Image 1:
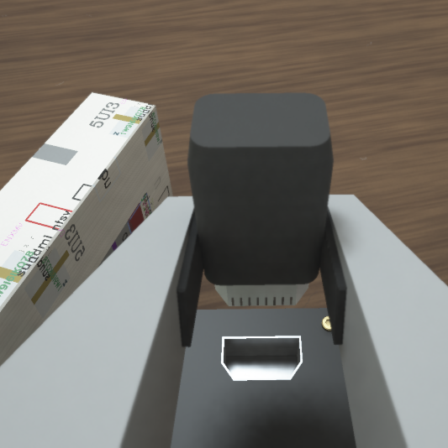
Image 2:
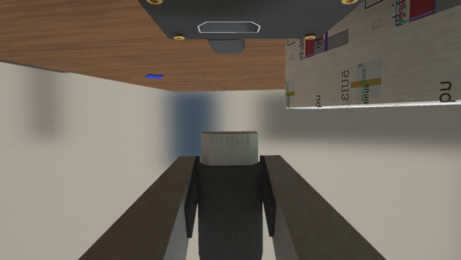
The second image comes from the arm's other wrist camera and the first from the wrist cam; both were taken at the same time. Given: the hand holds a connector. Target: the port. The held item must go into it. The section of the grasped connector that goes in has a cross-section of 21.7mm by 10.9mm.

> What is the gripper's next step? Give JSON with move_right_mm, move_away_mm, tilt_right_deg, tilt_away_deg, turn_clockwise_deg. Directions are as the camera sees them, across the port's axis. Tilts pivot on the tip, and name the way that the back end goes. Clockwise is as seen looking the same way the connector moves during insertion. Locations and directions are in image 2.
{"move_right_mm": 0.1, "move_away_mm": 0.0, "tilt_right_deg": 0, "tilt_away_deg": 0, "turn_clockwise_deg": 0}
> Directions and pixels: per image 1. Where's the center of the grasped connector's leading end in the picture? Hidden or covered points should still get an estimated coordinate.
(261, 284)
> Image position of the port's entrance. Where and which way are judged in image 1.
(261, 357)
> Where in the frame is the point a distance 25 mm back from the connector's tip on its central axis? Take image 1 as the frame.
(261, 217)
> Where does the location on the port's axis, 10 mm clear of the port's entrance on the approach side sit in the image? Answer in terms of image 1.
(261, 341)
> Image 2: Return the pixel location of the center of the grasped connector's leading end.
(229, 132)
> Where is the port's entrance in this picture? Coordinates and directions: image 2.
(229, 27)
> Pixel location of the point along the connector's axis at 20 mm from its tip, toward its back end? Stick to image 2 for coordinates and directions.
(230, 184)
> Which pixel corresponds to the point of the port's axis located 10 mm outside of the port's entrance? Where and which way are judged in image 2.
(229, 54)
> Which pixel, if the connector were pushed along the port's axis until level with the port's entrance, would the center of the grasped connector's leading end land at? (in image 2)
(228, 27)
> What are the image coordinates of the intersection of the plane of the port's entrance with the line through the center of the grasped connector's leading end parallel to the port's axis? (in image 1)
(262, 357)
